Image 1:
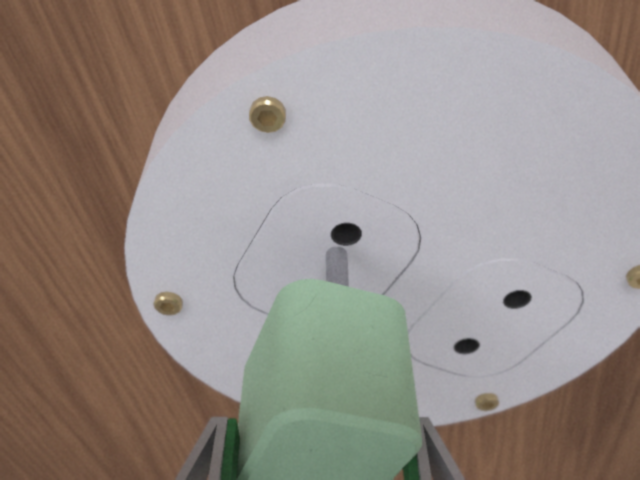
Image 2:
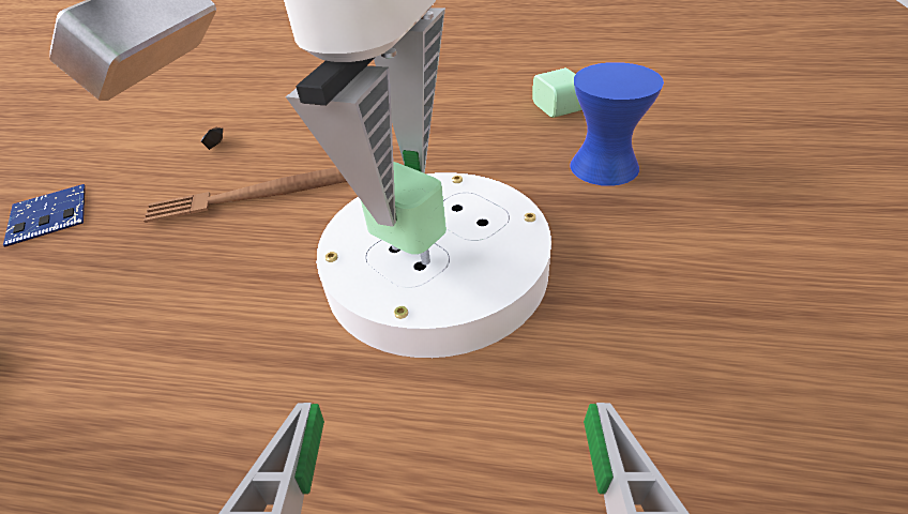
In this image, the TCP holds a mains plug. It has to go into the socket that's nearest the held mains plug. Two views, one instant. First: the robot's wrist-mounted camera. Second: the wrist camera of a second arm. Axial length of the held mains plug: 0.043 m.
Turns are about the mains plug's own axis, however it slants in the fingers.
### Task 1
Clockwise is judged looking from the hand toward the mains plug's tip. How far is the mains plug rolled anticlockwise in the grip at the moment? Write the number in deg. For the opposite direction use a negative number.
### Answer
-19
